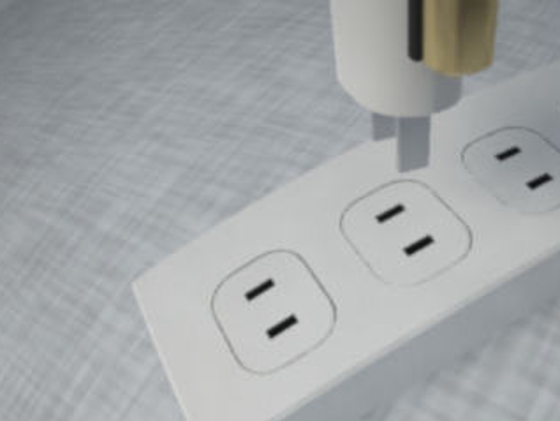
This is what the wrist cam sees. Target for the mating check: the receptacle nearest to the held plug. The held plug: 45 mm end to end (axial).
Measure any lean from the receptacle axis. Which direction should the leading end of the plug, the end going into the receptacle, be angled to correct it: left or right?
right

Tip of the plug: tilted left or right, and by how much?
Left by 7°

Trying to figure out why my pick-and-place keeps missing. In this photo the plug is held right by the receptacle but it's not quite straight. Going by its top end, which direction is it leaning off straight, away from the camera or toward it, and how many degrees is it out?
Away from the camera, 8°

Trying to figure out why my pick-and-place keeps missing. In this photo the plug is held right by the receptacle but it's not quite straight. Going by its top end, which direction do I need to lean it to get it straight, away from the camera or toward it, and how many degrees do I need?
Toward the camera, 8°

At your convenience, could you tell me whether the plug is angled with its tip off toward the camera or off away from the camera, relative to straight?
Toward

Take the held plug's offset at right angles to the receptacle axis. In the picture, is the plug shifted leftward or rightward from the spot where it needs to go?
It's shifted rightward.

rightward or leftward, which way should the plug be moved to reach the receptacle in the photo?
leftward

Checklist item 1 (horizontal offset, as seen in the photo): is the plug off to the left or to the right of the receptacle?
Right

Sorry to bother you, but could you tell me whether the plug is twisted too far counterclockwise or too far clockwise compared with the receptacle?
Clockwise
